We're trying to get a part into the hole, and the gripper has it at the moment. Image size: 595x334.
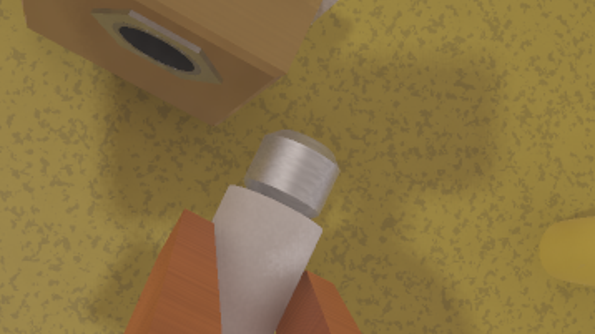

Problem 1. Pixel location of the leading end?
(307, 143)
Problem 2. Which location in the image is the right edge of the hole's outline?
(194, 68)
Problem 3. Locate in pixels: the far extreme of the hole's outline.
(156, 60)
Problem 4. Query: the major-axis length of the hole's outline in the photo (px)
85 px
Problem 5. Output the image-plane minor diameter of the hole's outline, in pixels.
20 px
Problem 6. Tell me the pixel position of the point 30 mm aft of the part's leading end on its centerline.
(238, 285)
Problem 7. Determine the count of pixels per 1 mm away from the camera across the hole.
1.4
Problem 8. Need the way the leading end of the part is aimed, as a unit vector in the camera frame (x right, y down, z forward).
[0.43, -0.90, 0.09]
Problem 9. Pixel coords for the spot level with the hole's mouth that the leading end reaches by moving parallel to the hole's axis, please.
(318, 120)
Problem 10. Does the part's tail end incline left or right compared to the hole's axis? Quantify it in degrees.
0°
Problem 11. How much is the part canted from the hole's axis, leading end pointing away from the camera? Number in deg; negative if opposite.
0
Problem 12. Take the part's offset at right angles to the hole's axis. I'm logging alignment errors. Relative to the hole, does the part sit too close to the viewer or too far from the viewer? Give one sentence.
It sits too close to the viewer.
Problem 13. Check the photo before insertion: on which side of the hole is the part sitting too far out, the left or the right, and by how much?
The right, 33.9 mm
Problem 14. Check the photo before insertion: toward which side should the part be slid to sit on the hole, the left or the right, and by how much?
The left, 33.9 mm
